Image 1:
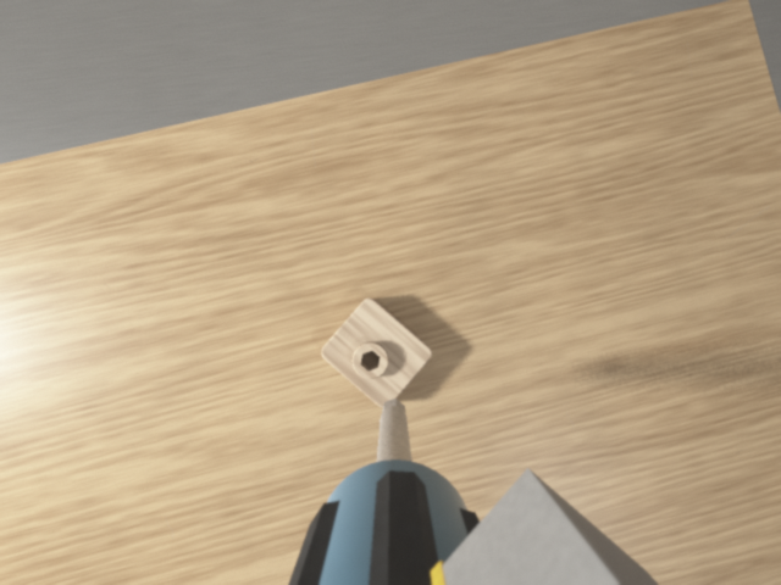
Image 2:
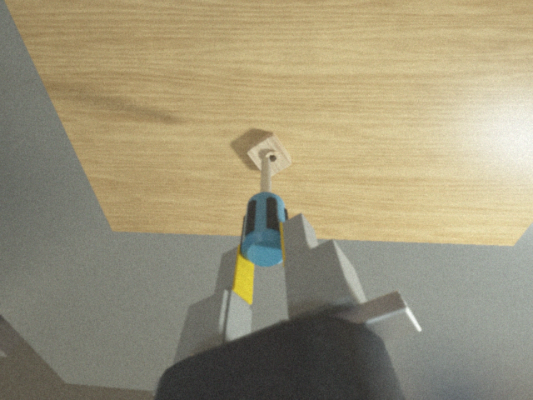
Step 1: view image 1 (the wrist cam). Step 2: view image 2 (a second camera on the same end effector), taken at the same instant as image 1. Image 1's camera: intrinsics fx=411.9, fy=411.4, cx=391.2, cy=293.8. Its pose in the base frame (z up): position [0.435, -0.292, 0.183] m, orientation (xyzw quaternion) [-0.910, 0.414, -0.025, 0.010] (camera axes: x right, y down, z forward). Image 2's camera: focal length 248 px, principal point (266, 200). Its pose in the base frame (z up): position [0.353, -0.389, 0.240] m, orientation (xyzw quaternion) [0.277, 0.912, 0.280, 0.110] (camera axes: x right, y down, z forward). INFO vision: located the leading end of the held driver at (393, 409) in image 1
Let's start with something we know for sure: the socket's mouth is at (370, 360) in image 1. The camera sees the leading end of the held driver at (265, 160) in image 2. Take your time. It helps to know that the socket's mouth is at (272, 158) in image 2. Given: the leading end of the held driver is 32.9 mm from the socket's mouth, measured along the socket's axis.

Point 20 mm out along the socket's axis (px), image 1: (369, 367)
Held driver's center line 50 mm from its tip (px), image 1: (394, 479)
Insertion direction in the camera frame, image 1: [-0.04, 0.04, 1.00]
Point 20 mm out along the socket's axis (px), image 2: (271, 167)
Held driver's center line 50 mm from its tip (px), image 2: (265, 191)
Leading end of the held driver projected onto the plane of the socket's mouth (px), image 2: (267, 145)
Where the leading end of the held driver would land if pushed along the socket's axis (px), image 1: (390, 390)
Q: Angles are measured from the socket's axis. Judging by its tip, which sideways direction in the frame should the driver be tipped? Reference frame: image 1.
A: Left
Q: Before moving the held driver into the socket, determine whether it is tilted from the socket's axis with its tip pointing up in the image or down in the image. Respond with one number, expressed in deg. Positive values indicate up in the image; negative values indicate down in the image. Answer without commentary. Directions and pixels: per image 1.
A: 2
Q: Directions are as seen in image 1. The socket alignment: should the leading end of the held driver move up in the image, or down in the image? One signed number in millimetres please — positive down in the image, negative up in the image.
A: -11.7
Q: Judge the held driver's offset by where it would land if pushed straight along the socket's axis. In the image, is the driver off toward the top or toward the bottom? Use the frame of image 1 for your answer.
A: Bottom
